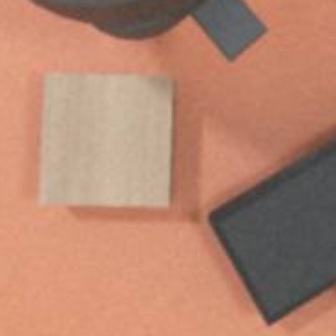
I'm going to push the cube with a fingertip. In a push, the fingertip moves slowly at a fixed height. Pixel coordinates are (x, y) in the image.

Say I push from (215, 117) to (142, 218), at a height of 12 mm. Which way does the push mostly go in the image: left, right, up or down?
down

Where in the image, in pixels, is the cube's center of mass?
(112, 139)

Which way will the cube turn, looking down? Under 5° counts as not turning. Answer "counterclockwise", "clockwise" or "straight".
clockwise
